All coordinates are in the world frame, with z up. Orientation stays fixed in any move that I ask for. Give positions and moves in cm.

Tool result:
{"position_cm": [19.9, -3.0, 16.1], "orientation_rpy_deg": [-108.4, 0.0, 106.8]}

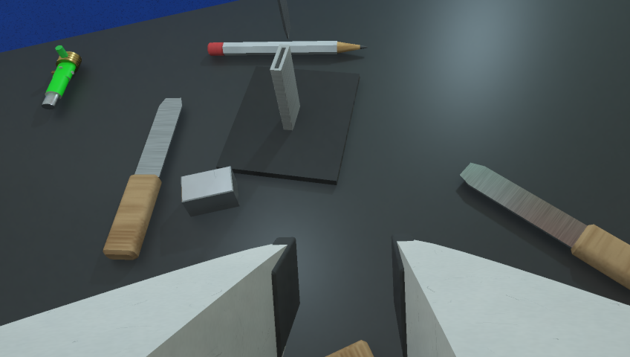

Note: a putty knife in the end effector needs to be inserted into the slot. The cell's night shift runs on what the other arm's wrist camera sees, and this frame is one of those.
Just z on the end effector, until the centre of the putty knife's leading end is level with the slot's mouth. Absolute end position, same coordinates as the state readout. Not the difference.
[19.9, -3.0, 14.7]
